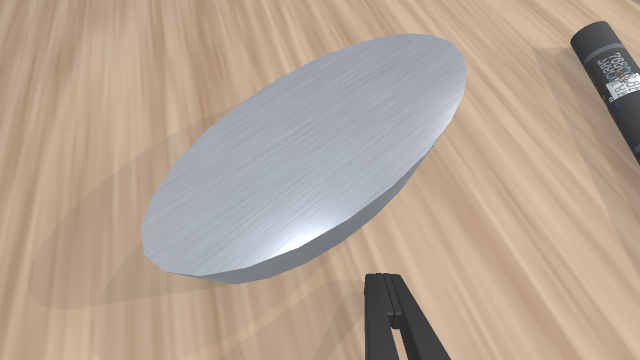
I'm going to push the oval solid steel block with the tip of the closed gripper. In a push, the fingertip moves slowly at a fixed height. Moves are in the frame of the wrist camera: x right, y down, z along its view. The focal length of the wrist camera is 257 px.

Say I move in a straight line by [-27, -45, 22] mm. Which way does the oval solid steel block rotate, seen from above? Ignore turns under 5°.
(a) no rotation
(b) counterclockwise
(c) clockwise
c

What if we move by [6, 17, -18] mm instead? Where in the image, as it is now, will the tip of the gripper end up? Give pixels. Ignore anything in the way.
[416, 359]

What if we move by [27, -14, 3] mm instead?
[449, 239]

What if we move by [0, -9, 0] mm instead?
[381, 255]
